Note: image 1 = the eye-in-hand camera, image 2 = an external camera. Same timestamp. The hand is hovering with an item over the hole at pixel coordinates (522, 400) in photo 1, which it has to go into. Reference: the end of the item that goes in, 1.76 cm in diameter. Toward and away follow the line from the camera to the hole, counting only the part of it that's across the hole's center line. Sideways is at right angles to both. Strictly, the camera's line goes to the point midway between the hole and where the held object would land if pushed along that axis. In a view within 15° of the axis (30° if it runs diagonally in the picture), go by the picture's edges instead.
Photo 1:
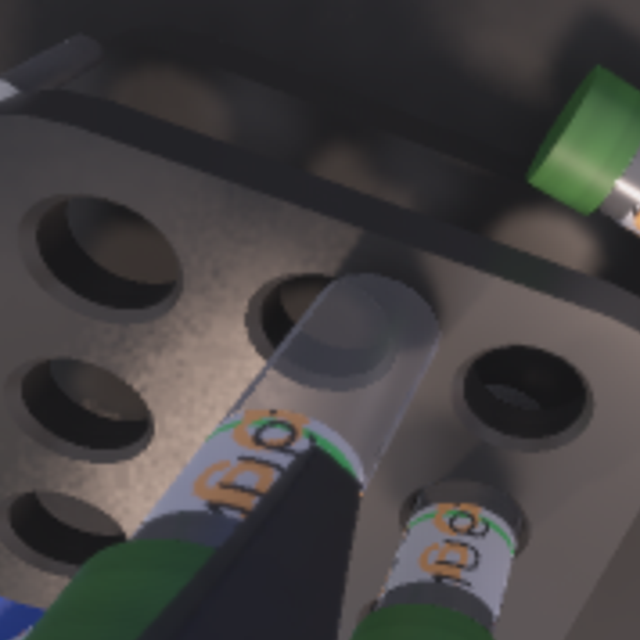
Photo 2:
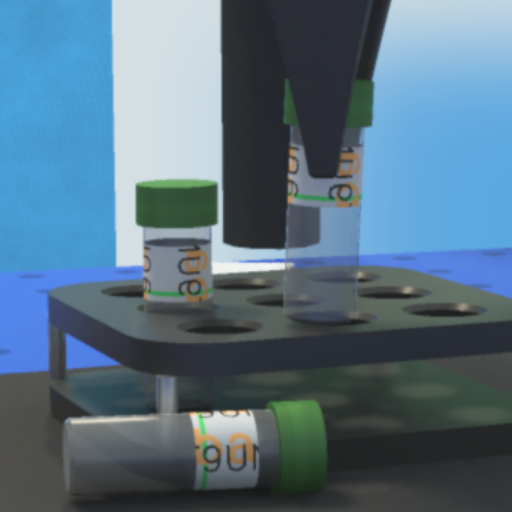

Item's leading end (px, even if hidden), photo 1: [379, 323]
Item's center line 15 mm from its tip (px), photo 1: [335, 392]
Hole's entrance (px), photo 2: [220, 326]
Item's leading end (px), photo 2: [319, 318]
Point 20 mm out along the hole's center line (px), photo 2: [219, 245]
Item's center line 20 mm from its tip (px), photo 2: [322, 237]
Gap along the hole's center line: 0.0015 m
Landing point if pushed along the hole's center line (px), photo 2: [319, 324]
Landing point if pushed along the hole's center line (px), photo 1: [382, 316]

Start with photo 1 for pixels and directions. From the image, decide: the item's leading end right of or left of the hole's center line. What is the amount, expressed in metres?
0.0230 m left

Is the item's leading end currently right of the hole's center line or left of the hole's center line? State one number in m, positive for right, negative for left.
-0.0230

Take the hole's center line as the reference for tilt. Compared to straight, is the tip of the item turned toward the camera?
No

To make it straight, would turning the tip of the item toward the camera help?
Yes

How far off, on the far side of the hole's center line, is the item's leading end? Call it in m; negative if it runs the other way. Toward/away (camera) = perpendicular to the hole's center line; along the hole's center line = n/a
-0.0066

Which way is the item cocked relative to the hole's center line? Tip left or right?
Right
